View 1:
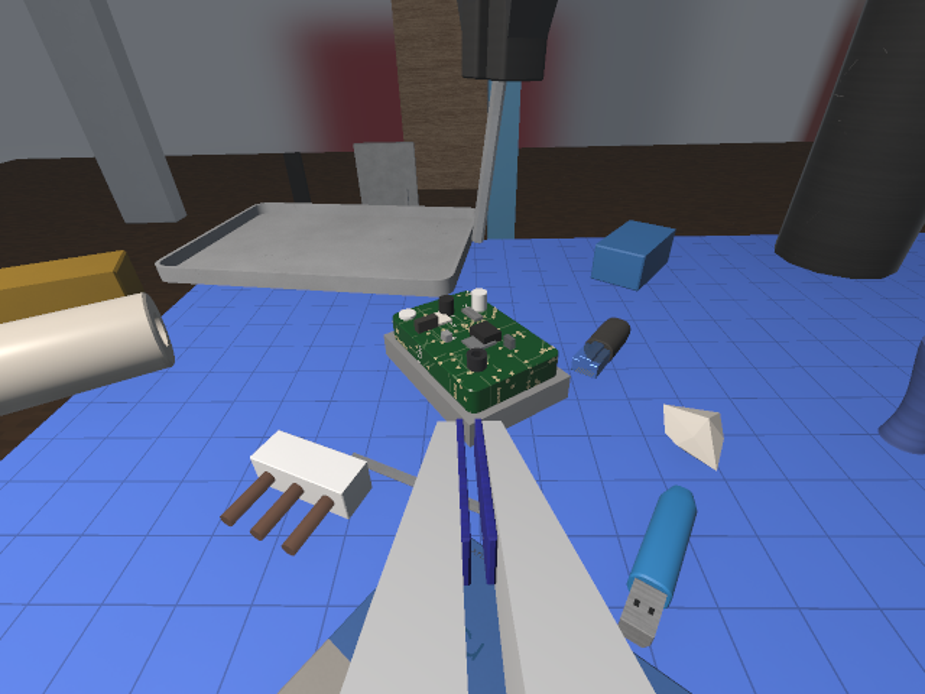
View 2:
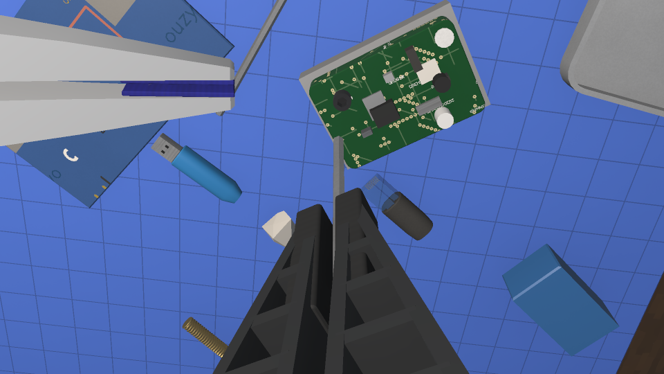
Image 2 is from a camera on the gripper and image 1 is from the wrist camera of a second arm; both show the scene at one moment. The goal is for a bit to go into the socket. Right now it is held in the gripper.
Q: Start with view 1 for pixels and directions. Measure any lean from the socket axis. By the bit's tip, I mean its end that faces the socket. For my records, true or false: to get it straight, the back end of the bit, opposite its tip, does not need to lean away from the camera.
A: True
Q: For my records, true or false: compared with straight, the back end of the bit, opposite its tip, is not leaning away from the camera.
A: False
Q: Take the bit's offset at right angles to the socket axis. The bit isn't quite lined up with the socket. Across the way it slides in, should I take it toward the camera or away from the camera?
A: away
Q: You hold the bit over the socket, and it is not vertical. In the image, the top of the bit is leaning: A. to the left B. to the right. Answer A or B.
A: B
